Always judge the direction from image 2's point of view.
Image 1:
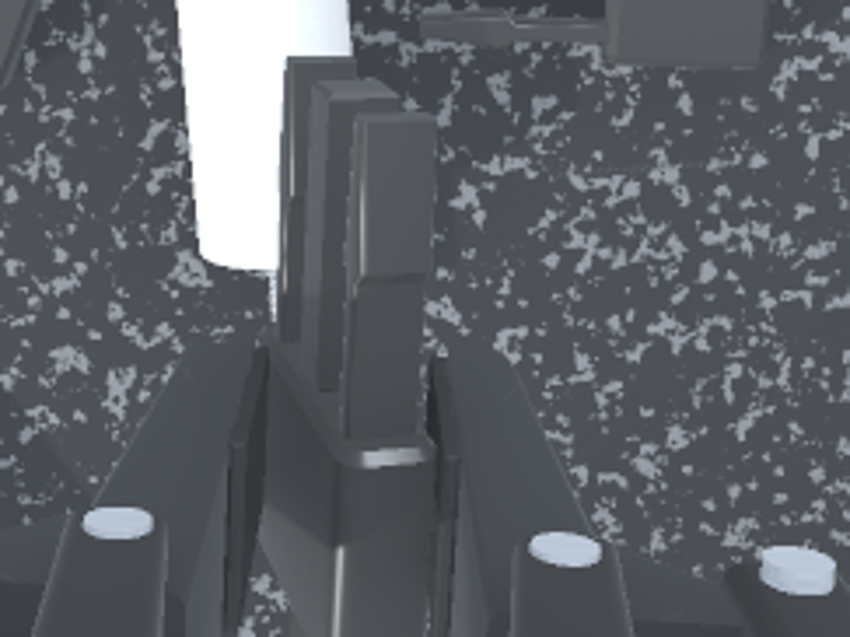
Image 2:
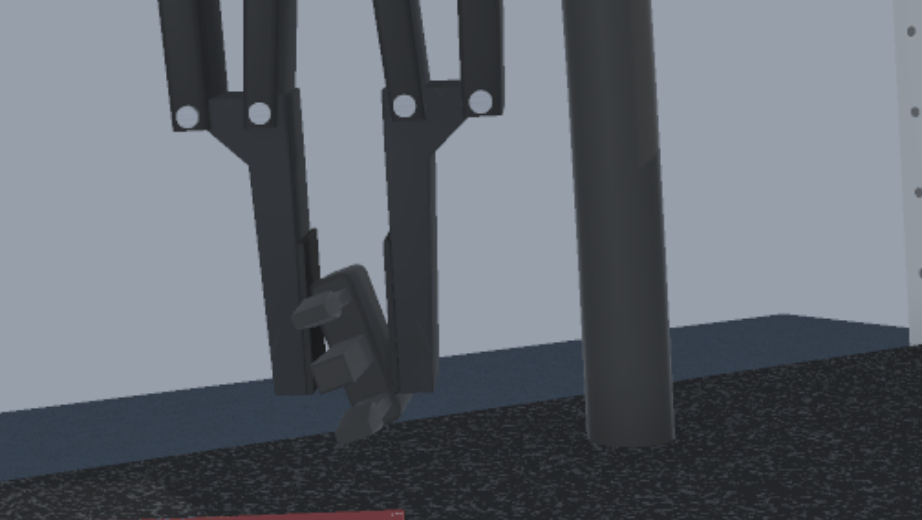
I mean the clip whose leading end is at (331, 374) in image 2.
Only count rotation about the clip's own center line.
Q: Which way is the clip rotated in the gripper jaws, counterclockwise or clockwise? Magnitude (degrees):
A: counterclockwise, 18°
